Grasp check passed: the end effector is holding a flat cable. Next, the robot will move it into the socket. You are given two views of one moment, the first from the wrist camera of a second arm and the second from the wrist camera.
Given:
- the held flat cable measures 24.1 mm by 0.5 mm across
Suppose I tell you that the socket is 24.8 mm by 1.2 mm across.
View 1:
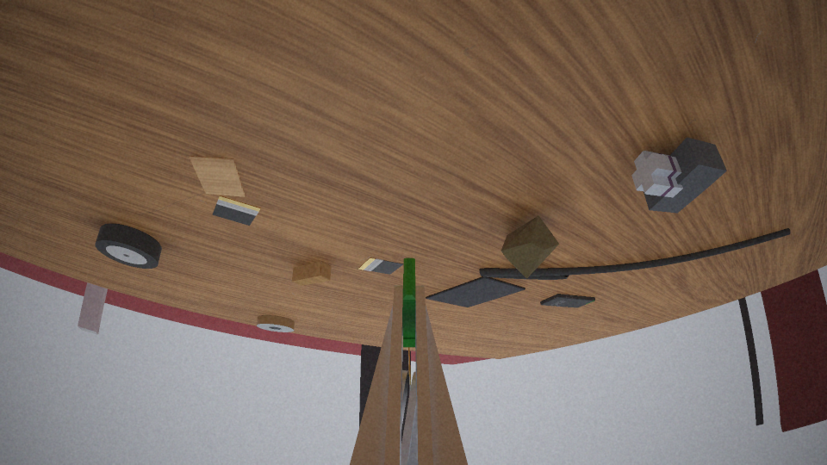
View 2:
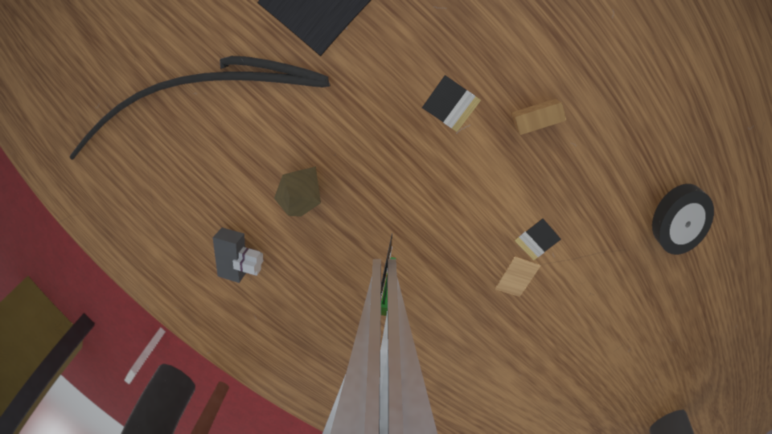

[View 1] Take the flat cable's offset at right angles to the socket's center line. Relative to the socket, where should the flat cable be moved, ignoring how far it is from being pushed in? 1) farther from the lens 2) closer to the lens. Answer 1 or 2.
1
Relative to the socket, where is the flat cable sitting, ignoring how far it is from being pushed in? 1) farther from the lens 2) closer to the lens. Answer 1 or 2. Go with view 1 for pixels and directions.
2
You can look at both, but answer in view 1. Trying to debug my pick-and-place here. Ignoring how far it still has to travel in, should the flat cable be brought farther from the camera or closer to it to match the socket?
Farther
